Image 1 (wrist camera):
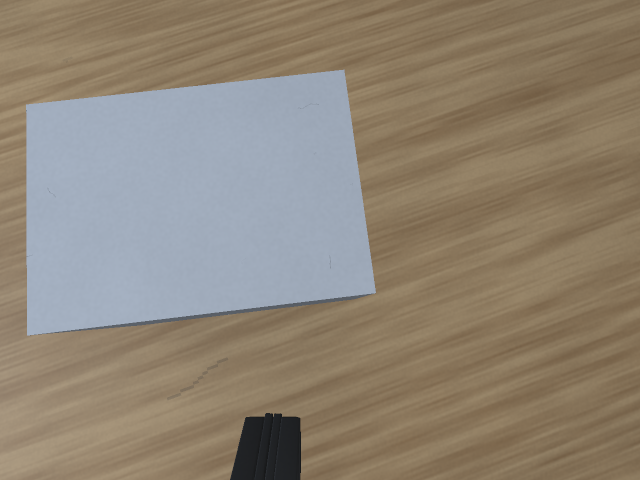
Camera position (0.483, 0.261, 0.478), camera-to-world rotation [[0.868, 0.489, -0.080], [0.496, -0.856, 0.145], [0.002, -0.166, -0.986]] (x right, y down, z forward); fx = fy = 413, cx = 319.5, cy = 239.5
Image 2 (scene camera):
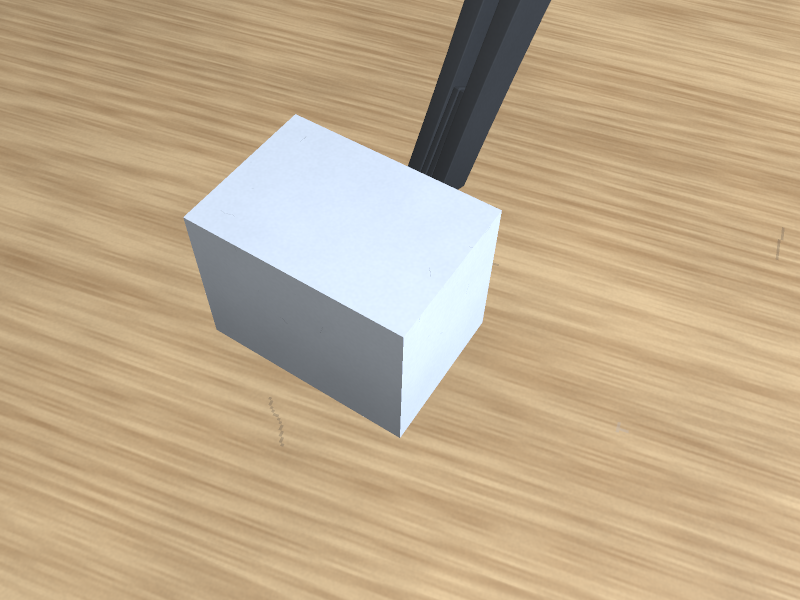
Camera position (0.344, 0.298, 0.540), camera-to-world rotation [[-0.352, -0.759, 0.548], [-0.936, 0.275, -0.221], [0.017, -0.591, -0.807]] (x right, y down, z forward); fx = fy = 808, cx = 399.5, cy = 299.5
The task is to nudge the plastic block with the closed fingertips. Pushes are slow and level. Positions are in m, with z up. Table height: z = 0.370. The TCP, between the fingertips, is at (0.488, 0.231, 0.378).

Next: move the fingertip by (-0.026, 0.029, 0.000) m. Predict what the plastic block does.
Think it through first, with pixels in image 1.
The push goes from (274, 434) to (242, 266).
In image 1, it goes mostly up.
The center of mass is at (223, 221). Projected to the push's height, it's at (235, 232).
The push's line passes through the center of mass.
Pushing up, through the center of mass, slides it with almost no turn.
Answer: It slides along with almost no turn.
